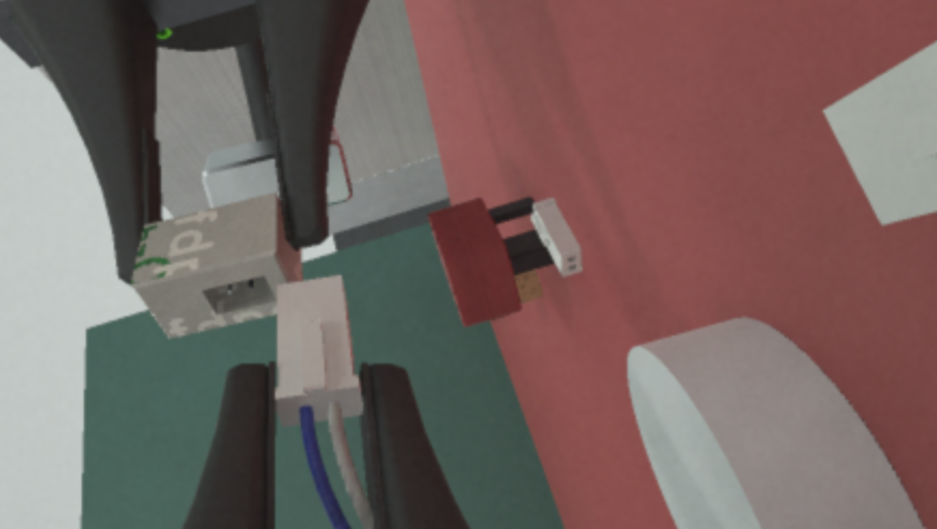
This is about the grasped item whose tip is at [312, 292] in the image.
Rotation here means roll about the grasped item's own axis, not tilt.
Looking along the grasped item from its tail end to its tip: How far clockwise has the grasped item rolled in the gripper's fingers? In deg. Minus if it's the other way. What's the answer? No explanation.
-13
